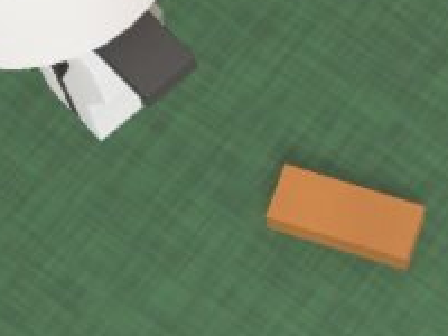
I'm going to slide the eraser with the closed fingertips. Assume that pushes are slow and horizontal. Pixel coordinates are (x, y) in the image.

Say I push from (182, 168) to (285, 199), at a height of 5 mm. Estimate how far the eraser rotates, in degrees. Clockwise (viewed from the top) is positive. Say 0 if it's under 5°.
0
